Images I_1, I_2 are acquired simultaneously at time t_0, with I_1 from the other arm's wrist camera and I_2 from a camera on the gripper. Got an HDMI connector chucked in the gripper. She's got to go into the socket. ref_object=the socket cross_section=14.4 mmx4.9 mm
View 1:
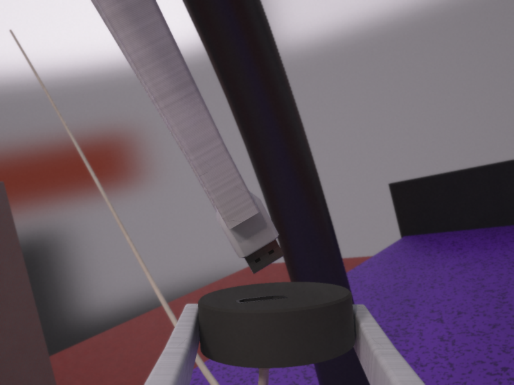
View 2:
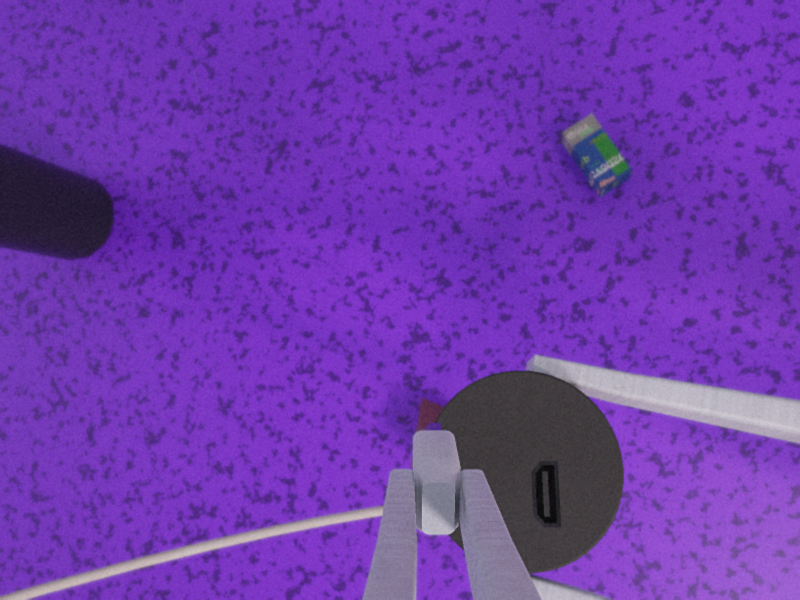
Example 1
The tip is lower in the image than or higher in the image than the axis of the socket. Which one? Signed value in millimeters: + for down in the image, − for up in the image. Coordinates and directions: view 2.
-11.5
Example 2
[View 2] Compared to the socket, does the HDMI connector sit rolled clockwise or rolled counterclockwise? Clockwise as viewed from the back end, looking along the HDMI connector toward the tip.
Clockwise
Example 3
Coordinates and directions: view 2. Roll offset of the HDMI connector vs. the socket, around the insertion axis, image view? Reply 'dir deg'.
cw 3
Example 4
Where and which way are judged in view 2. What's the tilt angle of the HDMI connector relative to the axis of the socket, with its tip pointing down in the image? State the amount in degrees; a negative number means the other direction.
-28
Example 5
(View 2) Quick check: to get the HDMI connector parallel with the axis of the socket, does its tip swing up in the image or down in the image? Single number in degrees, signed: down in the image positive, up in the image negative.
28
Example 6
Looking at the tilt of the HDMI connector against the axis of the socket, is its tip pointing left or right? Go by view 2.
Left
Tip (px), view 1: (267, 263)
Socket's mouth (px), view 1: (260, 298)
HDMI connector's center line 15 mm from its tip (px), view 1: (250, 231)
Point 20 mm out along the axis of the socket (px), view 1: (256, 236)
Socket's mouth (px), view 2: (545, 493)
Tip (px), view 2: (431, 447)
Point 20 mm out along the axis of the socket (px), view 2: (542, 493)
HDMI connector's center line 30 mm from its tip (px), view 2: (438, 505)
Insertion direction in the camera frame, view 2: [0.25, 0.27, 0.93]
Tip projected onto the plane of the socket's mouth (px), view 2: (437, 449)
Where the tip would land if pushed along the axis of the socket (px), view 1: (268, 283)
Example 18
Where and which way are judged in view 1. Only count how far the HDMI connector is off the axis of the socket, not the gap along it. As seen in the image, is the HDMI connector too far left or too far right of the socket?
Too far right
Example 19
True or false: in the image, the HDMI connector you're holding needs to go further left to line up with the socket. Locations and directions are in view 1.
True
